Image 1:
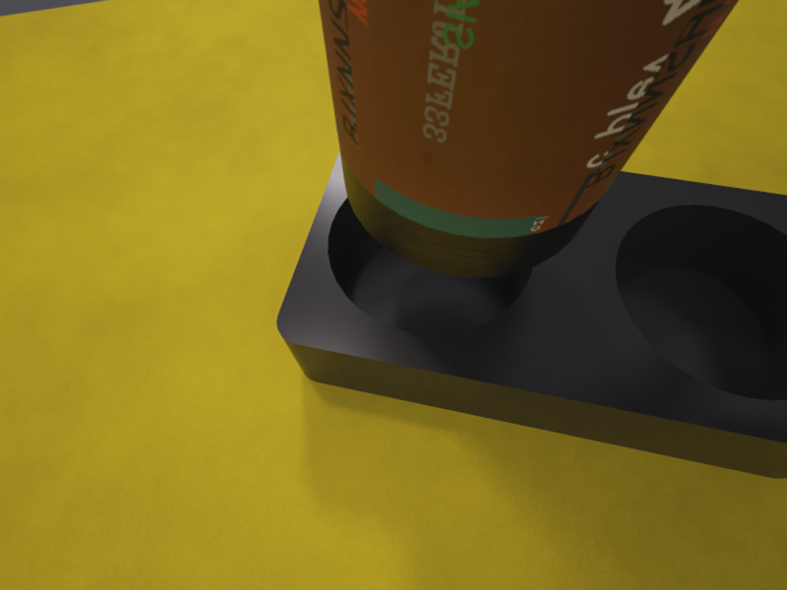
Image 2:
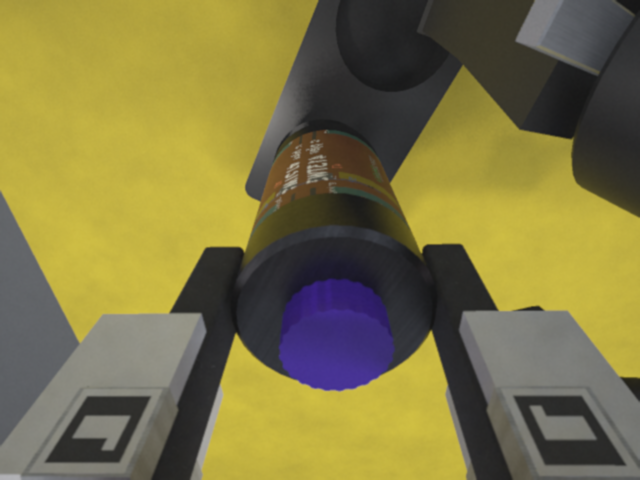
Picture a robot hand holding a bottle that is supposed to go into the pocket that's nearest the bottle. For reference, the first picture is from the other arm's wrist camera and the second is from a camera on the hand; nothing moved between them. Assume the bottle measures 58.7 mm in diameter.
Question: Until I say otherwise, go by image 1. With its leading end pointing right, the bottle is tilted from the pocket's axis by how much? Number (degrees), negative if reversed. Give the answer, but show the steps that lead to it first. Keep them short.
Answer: Leading end at [465, 175]
30 mm back along its center line: [492, 60]
If it were straight, that would be at [488, 56]
The difference has a component of 3.6 px right
At about 5.59 px/mm, that's 3.6 / 5.59 = 0.6 mm
Its rear end leans asin(0.6 / 30) = 1° that way, so its leading end points left
Answer: -1
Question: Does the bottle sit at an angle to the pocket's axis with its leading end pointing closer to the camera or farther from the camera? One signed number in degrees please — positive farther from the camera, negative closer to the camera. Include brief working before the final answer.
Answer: If it were straight, the bottle would be seen about 45° from end-on
It's seen about 43° from end-on
Its rear end leans 45 - 43 = 2° closer to the camera, so its leading end points farther from the camera
Answer: 2
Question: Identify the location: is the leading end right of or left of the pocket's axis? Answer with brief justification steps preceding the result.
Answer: Leading end at [465, 175], pocket at [430, 240]
Gap along the axis ≈ 27.4 mm
Pushed straight in, it lands at [452, 241]
Its miss has a component of 22.1 px right
Scale that way ≈ 3.35 px/mm
Offset = 22.1 / 3.35 = 6.6 mm
Answer: Right
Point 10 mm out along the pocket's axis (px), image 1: [432, 219]
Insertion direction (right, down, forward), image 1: [0.01, 0.47, 0.88]
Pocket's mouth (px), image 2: [323, 171]
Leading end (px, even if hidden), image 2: [326, 177]
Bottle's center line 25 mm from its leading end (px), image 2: [327, 196]
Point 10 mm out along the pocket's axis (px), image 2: [323, 177]
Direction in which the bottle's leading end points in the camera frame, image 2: [-0.02, -0.51, 0.86]
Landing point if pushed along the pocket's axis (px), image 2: [327, 161]
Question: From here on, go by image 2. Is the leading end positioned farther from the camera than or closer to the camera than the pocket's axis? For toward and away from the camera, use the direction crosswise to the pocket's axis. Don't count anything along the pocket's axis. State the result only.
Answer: Closer
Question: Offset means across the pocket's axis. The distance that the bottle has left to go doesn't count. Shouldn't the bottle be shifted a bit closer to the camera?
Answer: No
